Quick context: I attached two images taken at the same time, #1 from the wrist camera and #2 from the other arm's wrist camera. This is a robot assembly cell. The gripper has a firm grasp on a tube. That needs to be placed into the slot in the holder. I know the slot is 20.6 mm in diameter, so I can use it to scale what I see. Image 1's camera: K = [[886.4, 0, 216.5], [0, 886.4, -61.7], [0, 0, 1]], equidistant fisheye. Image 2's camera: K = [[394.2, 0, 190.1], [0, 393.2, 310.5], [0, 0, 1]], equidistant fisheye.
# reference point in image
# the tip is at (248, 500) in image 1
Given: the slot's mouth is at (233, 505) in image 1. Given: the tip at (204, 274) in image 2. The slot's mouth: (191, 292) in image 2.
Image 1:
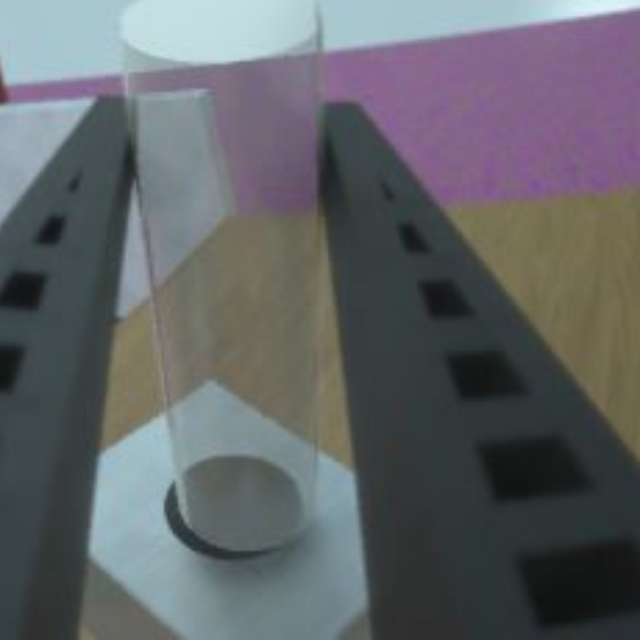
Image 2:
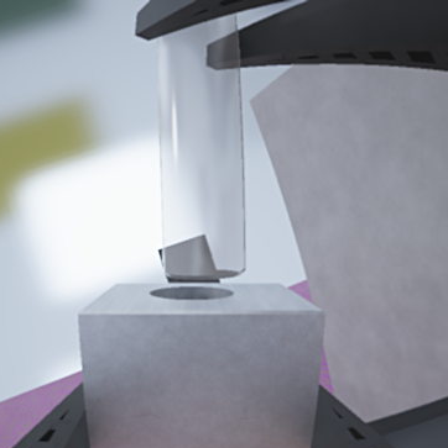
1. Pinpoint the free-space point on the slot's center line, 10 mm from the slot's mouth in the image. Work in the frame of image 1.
(233, 466)
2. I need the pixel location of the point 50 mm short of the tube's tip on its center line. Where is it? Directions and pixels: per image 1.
(232, 237)
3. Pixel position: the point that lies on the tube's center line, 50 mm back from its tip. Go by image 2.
(199, 72)
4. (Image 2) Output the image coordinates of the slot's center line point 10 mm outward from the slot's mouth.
(191, 251)
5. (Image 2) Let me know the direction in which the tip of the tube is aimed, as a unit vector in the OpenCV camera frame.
[0.03, 0.97, 0.23]
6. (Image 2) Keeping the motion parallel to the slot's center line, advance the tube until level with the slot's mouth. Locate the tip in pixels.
(204, 292)
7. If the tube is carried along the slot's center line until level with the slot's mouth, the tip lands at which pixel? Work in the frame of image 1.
(248, 516)
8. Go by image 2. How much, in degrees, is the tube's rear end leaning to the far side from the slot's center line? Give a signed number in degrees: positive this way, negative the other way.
-1
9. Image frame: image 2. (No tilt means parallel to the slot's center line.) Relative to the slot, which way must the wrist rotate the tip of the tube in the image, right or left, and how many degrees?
Left, 2 degrees
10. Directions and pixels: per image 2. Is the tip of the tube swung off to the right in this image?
Yes.
